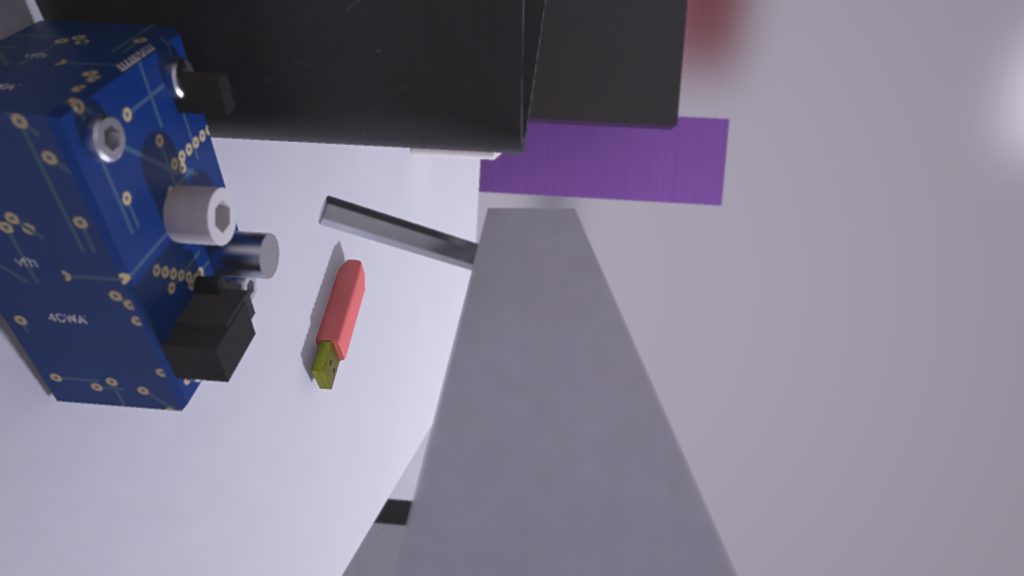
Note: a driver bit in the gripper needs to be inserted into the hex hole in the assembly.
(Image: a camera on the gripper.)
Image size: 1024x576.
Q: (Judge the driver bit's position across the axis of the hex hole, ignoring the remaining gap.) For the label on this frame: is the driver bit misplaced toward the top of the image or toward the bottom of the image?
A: Top

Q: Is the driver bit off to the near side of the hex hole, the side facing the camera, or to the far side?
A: far

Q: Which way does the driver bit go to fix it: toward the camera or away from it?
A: Toward the camera, 3 mm.

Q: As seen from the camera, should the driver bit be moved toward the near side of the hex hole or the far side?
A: near

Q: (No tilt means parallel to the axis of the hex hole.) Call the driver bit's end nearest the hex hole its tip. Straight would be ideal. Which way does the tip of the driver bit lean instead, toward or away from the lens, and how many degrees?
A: Toward the lens, 26°

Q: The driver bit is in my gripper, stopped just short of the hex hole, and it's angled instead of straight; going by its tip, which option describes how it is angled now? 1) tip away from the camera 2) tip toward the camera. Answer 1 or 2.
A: 2

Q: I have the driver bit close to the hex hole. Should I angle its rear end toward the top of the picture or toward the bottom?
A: Top

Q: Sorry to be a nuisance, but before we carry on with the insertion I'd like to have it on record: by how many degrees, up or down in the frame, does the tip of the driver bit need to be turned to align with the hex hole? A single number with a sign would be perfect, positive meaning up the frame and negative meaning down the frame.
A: -14°

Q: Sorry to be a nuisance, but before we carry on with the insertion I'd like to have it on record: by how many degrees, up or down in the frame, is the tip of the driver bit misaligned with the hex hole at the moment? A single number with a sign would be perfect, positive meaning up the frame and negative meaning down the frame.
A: +14°
